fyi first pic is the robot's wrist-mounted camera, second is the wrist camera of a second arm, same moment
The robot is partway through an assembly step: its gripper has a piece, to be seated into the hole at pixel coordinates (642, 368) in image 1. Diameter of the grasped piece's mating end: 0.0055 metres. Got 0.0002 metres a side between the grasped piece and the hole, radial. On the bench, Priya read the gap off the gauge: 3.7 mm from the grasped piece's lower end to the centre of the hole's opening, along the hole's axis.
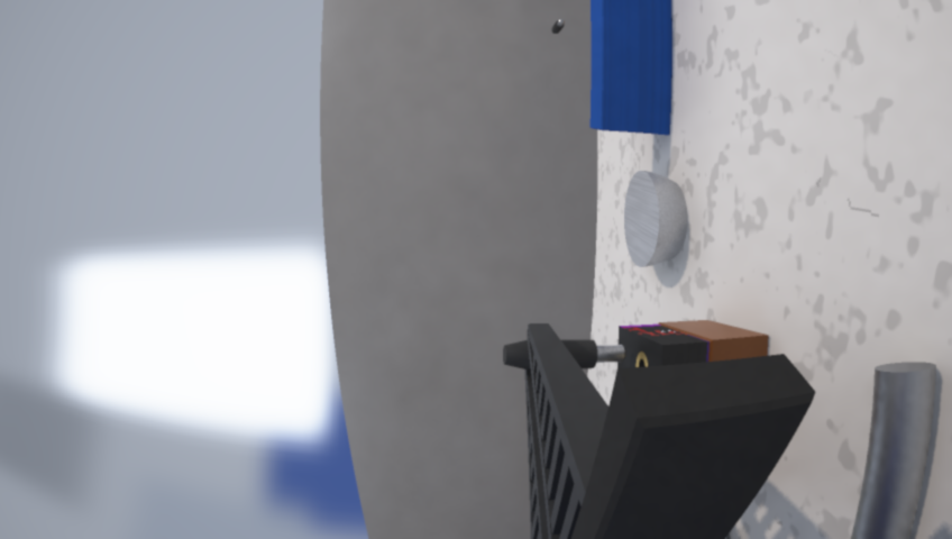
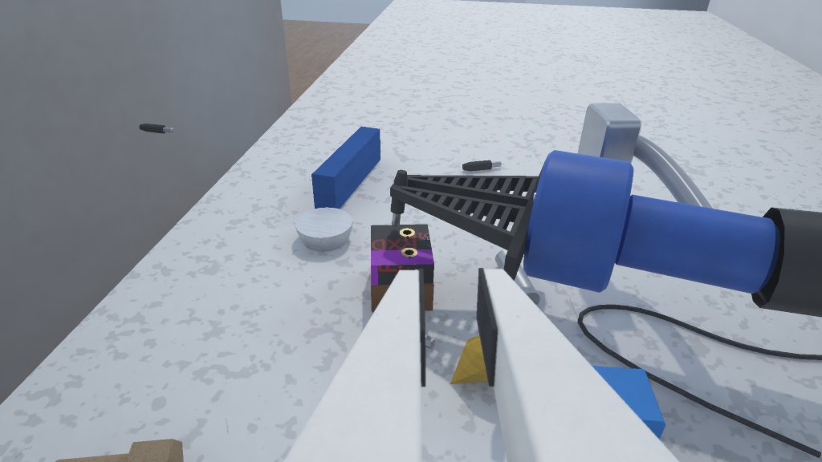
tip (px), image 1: (623, 353)
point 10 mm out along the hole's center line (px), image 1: (611, 370)
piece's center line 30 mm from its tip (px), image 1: (534, 354)
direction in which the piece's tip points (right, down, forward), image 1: [0.99, 0.04, 0.11]
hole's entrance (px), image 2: (407, 232)
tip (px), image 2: (395, 225)
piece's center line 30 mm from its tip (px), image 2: (400, 184)
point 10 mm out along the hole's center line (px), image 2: (407, 219)
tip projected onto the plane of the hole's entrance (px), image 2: (395, 229)
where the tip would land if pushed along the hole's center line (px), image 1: (633, 352)
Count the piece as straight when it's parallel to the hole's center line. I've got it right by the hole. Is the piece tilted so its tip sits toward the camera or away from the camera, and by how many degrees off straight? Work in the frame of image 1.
Tip away from the camera, 7°
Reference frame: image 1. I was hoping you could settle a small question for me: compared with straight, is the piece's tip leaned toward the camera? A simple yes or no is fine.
No
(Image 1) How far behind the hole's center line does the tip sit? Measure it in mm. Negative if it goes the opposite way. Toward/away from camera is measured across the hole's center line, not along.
+7
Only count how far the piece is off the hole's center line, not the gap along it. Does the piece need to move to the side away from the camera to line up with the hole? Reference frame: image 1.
No
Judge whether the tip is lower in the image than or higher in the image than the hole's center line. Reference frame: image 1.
higher
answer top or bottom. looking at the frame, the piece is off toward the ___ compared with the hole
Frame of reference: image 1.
top
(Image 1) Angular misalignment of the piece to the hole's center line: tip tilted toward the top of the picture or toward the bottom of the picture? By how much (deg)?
down, 1 degree
